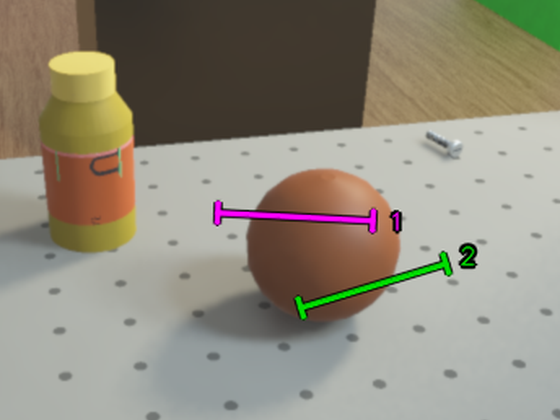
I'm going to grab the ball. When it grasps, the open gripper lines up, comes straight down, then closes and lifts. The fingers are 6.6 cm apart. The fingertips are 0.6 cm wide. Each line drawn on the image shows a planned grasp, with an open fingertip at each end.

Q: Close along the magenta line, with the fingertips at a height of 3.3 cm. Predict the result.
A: A finger hits the ball on the way in.
